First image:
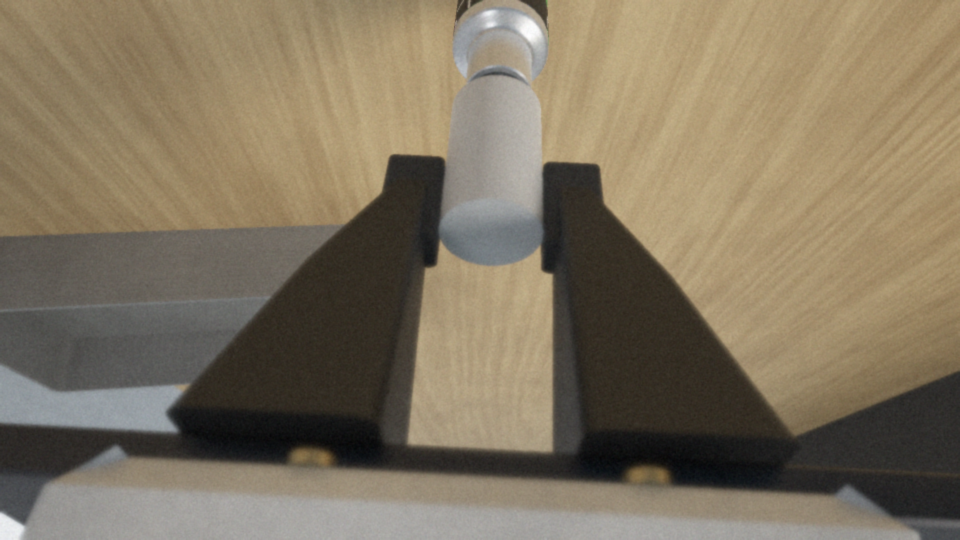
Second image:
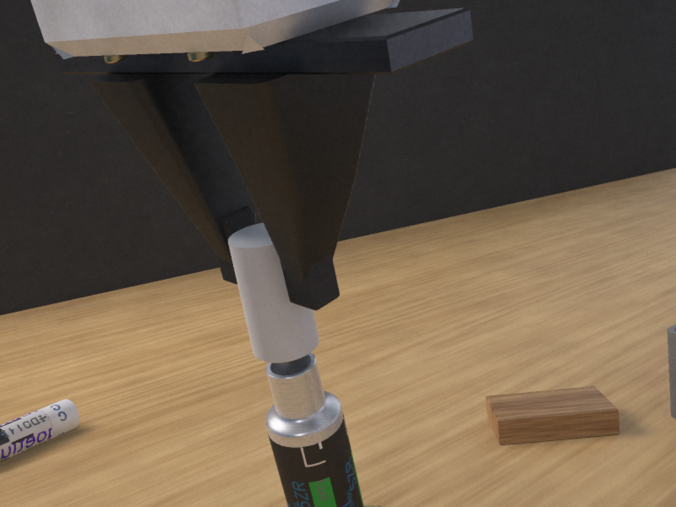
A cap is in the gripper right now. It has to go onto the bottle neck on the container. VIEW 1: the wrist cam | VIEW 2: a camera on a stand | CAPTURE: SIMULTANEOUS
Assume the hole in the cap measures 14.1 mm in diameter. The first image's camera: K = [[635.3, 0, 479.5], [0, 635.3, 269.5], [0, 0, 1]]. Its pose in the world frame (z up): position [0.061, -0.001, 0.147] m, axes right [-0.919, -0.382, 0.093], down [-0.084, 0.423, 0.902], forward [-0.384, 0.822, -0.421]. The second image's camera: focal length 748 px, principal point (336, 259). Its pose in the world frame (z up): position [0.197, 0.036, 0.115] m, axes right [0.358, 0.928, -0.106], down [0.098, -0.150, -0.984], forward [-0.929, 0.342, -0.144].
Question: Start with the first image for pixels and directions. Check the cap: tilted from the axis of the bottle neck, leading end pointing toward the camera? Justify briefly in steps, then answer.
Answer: If it were straight, the cap would be seen about 37° from end-on
It's seen about 39° from end-on
Its back end leans 39 - 37 = 2° away from the camera, so its leading end points toward the camera
=> Yes
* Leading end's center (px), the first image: (496, 111)
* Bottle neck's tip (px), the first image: (498, 95)
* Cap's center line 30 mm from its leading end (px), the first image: (491, 227)
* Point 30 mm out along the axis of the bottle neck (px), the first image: (492, 199)
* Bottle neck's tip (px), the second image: (290, 363)
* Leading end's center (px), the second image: (286, 346)
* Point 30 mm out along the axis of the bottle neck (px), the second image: (265, 261)
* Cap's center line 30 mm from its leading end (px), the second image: (264, 239)
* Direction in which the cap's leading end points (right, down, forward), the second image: [0.15, 0.91, 0.37]
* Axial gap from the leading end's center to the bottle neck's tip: 5.5 mm
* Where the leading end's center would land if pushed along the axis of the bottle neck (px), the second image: (290, 363)
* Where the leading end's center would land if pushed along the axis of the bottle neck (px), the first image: (497, 94)
